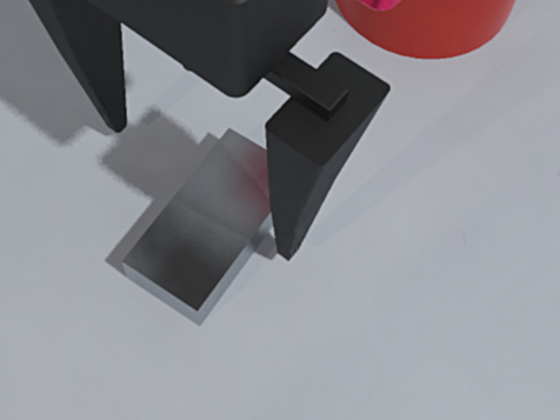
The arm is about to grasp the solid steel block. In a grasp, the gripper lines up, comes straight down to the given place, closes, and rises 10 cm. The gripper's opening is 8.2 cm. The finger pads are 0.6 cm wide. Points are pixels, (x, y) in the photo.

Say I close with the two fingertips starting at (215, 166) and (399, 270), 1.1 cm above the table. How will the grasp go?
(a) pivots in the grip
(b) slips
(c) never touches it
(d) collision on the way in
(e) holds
d
